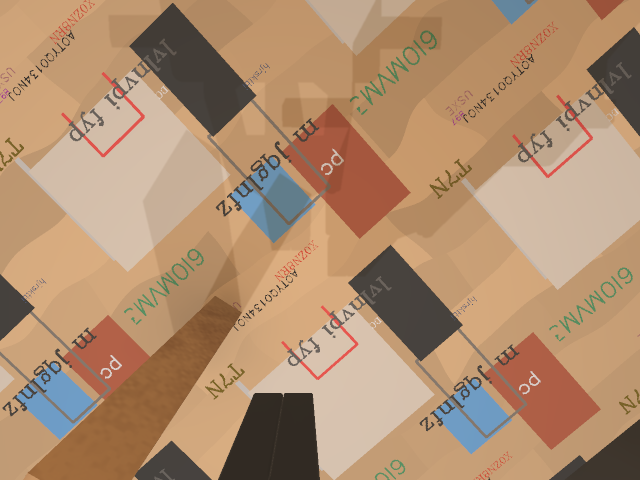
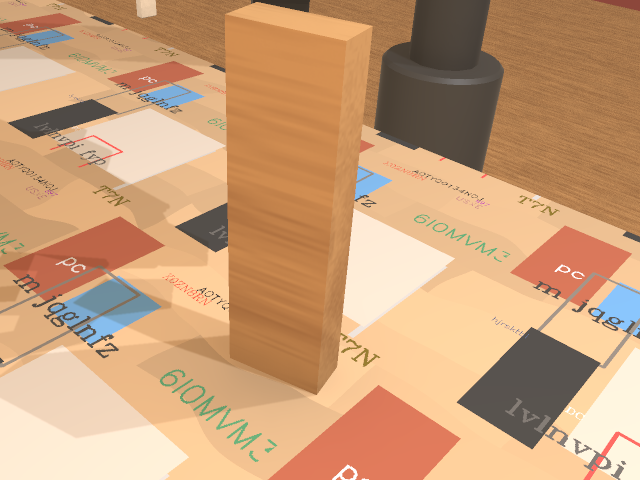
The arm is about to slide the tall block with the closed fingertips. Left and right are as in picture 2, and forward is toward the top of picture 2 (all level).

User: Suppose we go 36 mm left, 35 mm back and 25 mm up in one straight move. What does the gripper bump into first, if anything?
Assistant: Nothing
